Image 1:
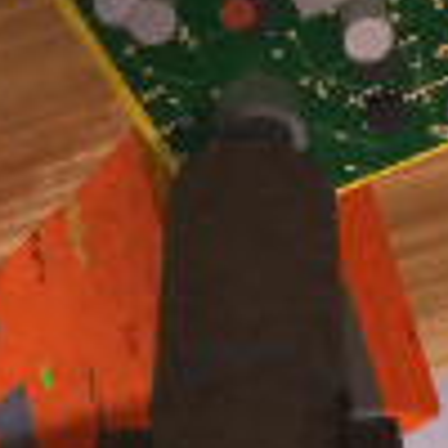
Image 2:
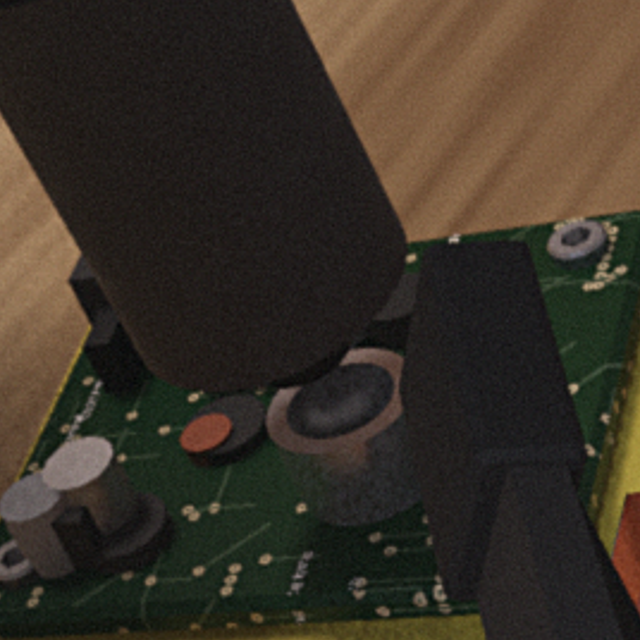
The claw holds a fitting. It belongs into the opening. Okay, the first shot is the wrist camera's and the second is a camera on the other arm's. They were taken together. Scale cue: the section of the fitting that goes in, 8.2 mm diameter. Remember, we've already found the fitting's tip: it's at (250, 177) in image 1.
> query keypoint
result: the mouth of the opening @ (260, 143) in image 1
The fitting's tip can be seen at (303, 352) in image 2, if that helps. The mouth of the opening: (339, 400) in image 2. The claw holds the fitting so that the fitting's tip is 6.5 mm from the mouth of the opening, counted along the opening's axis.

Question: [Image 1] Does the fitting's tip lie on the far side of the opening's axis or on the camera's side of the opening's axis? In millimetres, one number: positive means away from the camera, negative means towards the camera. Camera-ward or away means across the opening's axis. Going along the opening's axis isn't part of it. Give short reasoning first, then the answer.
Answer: Image 1: leading end at (250, 177), opening at (260, 143)
Image 2: leading end at (303, 352), opening at (339, 400)
Let g be the gap along the axis, d the offset away from image 1's camera, and s the offset to the right in image 1
s ≈ -1.7 mm
In image 1 it looks 4.2 mm out along the axis: 0.57 g + 0.82 d + 0.01 s = 4.2
In image 2 it looks 4.4 mm out along the axis: 0.81 g - 0.45 d + 0.37 s = 4.4
Solving: g = 6.5 mm, d = 0.6 mm
=> 0.6

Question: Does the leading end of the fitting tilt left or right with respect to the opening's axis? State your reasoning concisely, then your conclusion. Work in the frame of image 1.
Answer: Leading end at (250, 177)
30 mm back along its center line: (250, 337)
If it were straight, that would be at (264, 336)
The difference has a component of 13.5 px left
At about 8.8 px/mm, that's 13.5 / 8.8 = 1.5 mm
Its rear end leans asin(1.5 / 30) = 3° that way, so its leading end points right
=> right
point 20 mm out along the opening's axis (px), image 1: (269, 239)
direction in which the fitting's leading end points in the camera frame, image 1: [0.01, -0.73, 0.69]
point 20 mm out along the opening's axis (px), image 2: (245, 199)
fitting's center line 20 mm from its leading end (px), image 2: (196, 152)
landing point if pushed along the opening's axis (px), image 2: (333, 415)
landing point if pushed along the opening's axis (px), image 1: (248, 148)
